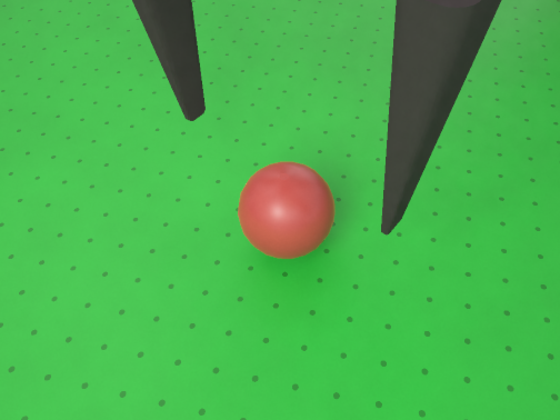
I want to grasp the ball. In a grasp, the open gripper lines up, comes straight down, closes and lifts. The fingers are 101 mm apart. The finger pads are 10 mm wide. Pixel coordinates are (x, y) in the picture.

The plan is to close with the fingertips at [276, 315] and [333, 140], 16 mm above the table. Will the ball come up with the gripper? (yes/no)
yes
